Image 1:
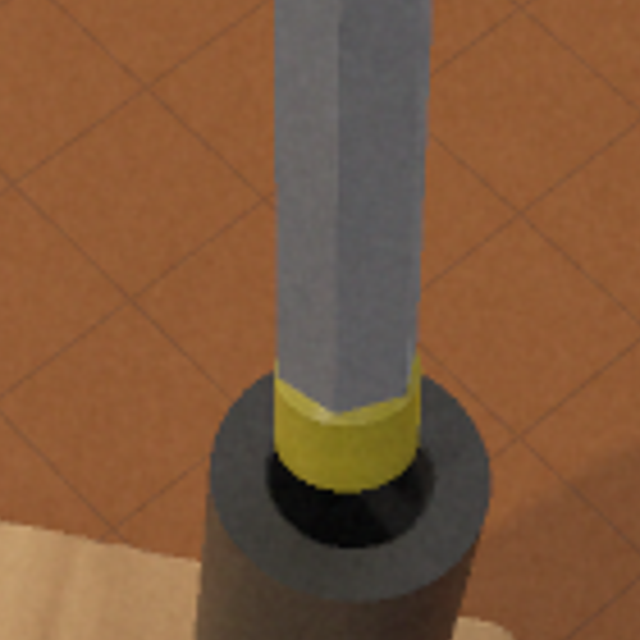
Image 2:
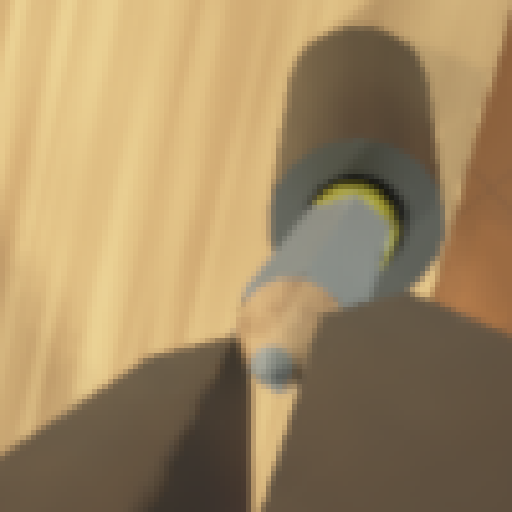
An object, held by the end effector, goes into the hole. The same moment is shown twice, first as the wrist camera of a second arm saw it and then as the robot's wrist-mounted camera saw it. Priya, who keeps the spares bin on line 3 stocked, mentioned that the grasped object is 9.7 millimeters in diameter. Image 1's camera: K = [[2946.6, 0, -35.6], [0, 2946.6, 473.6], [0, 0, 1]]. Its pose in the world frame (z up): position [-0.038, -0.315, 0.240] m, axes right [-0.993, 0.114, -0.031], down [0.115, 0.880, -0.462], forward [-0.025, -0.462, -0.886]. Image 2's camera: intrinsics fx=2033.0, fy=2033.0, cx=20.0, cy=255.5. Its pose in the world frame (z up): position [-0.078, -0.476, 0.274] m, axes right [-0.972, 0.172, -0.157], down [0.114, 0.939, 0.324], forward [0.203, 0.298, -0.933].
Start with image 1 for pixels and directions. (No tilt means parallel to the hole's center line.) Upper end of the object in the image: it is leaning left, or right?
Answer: left
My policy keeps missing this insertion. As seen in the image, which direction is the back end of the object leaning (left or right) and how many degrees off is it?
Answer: Left, 6 degrees
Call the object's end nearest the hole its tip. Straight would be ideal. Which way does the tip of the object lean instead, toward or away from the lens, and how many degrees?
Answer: Toward the lens, 11°
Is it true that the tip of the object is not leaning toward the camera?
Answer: No
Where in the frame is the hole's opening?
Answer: x=350, y=474
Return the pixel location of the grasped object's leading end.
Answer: x=346, y=444
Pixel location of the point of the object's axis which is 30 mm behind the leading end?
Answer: x=351, y=126
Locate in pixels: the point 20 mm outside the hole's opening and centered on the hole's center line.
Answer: x=376, y=327
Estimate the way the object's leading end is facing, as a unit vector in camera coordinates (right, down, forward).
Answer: [0.09, 0.63, 0.77]
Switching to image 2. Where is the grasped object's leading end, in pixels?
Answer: x=351, y=229
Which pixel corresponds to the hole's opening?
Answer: x=356, y=224
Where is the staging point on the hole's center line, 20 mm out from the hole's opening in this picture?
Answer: x=355, y=285
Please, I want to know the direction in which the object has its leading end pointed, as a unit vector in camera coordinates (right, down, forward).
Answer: [0.22, -0.13, 0.97]
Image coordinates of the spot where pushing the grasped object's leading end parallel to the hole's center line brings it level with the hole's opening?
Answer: x=351, y=219
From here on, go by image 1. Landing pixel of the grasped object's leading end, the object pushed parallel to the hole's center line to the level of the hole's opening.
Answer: x=342, y=467
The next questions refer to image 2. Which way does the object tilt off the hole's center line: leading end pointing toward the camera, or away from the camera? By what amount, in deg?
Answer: away, 12 deg
